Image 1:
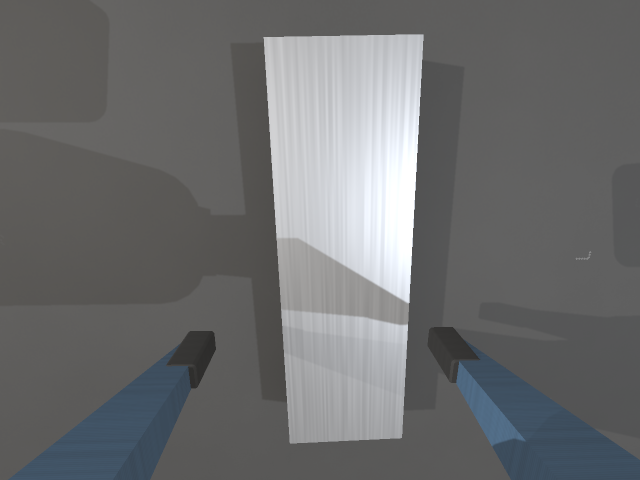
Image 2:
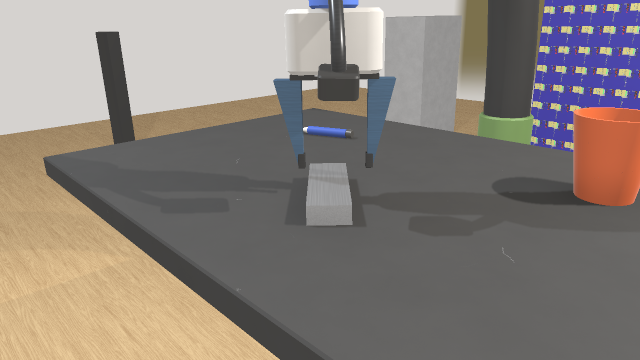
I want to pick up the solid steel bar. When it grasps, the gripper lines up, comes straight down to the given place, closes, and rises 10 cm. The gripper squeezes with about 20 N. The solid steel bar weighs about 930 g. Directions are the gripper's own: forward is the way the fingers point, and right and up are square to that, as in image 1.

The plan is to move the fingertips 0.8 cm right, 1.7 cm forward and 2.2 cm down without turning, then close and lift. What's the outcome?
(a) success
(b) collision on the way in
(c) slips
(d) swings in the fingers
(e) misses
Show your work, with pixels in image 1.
Open fingertips: (255, 364) and (427, 361)
Their height above the table: 1.4 cm
Way in: clear.
The fingers overlap it by 0.7 cm from their tips.
Width at the pads: 4.2 cm
Once gripped, the pads press on it head-on.
Weight: about 930 g
Center of mass: (342, 263), 3.9 cm horizontally from the middle of where it's gripped
That's more twist than the pads can resist.
Answer: d

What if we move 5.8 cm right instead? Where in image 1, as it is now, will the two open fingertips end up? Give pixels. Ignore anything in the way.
(405, 337) and (609, 333)

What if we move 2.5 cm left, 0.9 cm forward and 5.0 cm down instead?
(164, 446) and (340, 441)

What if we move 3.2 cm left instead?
(107, 342) and (324, 338)

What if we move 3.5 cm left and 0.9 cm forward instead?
(116, 326) and (315, 323)
